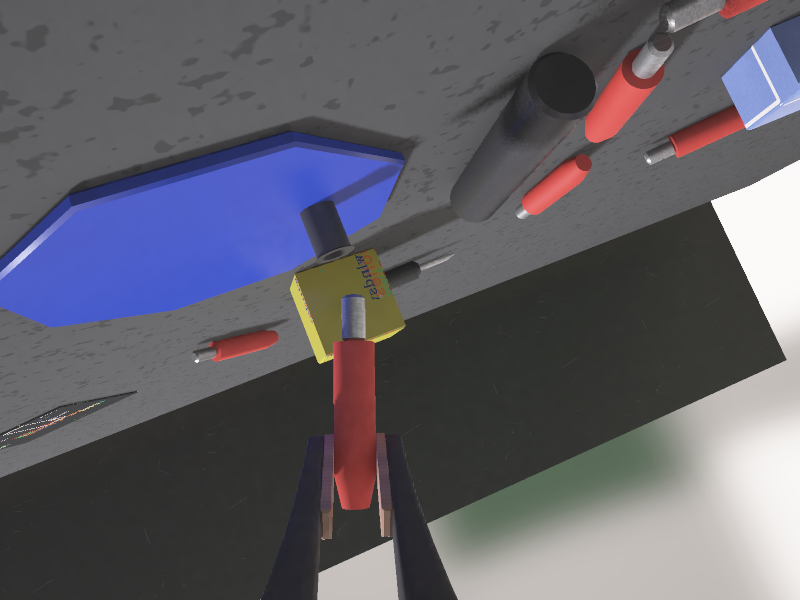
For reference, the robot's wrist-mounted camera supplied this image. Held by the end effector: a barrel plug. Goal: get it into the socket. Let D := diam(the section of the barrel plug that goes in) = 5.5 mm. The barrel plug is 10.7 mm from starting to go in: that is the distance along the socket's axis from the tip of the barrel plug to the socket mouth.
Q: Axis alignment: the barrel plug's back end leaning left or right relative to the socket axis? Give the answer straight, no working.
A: Left
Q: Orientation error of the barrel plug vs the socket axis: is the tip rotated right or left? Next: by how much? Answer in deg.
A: Right, 21°
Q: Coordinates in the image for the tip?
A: (353, 295)
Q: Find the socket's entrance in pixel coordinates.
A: (335, 254)
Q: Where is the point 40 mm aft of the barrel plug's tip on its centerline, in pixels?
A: (355, 471)
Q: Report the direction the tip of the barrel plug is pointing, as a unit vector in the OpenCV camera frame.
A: [-0.02, -0.99, 0.15]
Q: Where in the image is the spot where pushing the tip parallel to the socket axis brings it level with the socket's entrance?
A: (336, 253)
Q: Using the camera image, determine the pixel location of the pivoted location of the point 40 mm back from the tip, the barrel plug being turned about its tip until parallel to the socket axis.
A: (417, 457)
